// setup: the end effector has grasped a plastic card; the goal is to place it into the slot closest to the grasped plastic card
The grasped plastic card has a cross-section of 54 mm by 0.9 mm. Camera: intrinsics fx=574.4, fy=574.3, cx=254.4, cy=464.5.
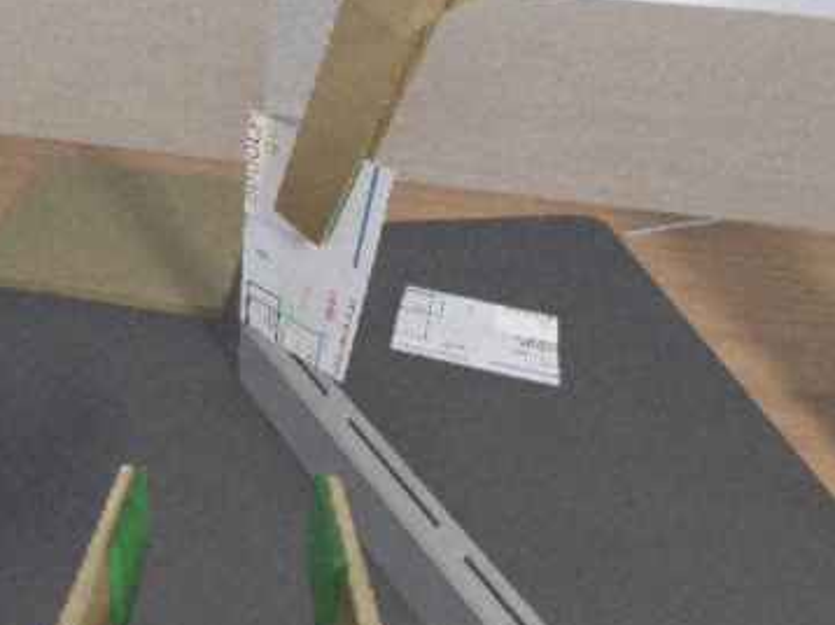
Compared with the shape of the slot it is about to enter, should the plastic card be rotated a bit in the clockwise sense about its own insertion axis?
Yes
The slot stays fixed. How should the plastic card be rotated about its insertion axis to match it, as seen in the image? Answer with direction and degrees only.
clockwise 21 degrees
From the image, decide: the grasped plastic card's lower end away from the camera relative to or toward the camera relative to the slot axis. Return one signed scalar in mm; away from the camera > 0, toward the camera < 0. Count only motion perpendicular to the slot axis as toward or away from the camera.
-1
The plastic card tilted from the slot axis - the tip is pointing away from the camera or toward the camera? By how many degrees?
toward, 1°
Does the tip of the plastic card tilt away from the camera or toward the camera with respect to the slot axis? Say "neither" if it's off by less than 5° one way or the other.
neither
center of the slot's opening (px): [291, 351]
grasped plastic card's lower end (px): [289, 350]
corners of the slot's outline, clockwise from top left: [257, 313], [261, 312], [329, 392], [325, 394]
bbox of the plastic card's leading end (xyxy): [242, 322, 339, 380]
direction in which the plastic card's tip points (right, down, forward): [-0.05, 0.58, 0.81]
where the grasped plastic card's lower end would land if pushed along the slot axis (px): [289, 353]
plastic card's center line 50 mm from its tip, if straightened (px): [301, 245]
